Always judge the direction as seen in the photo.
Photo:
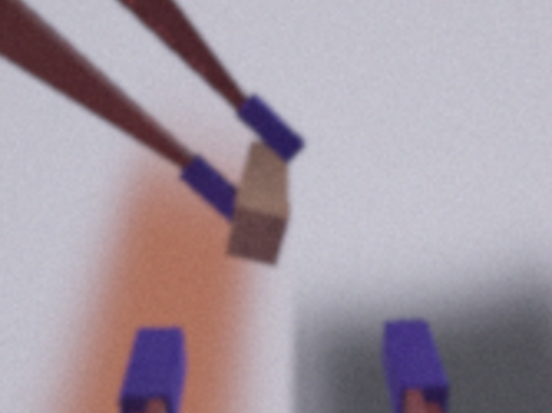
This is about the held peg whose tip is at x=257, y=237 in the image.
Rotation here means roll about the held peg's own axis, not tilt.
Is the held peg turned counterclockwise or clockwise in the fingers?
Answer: counterclockwise
